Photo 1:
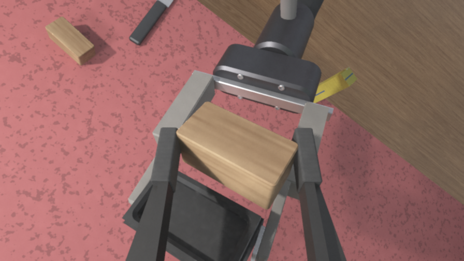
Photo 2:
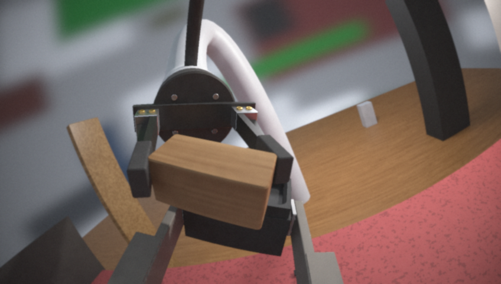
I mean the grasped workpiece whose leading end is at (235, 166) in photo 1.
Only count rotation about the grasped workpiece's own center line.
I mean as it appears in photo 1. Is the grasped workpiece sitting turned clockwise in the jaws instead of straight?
Yes
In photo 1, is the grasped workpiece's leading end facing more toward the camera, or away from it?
Away
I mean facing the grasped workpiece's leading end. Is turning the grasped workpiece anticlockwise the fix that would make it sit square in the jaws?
No
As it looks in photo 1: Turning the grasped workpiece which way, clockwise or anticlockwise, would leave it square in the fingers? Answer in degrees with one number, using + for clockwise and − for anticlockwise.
-32
